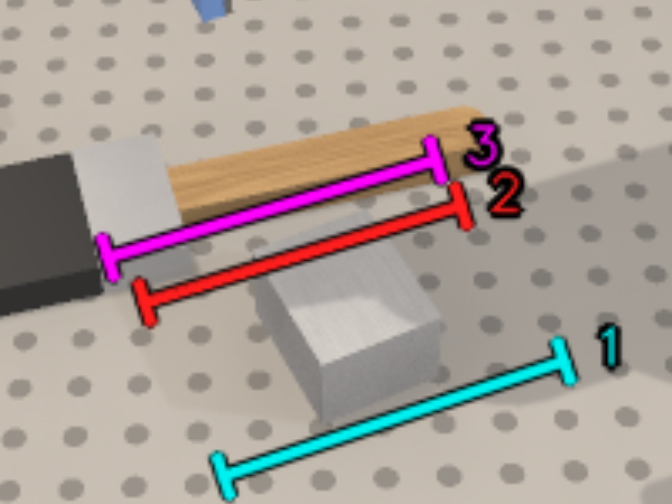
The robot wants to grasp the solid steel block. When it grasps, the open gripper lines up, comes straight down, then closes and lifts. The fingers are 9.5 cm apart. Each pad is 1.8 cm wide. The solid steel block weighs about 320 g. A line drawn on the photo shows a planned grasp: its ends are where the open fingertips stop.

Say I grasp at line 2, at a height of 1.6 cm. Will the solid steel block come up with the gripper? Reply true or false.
true
